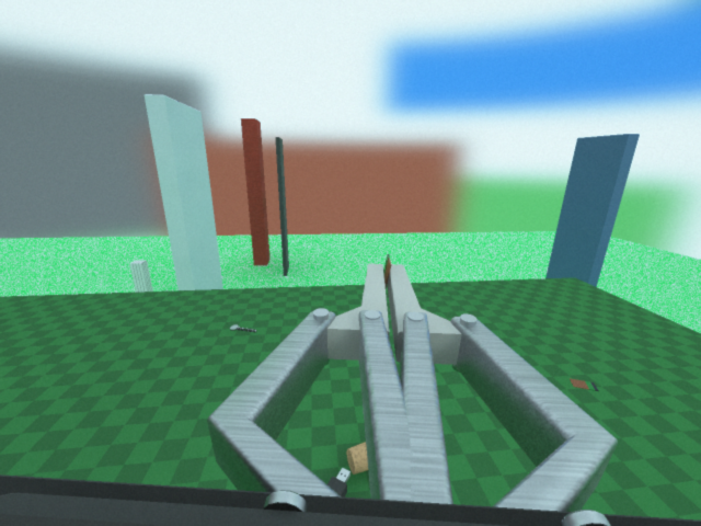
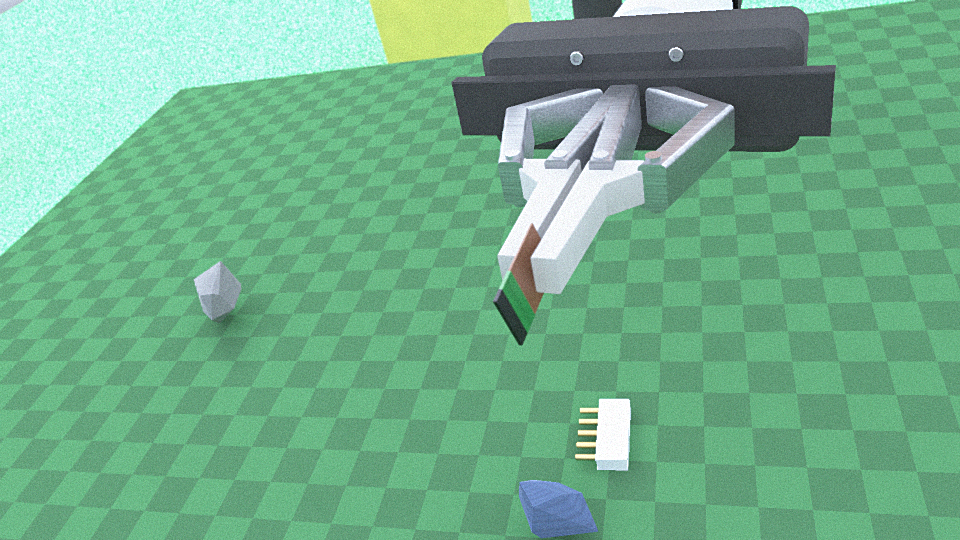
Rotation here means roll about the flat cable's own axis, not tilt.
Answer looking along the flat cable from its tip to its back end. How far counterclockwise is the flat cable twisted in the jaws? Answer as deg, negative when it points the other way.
10.4

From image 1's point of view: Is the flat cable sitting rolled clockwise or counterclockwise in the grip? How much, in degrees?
Clockwise, 10.4 deg

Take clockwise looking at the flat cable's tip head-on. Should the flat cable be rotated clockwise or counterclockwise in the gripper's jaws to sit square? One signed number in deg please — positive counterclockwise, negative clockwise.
-10.4
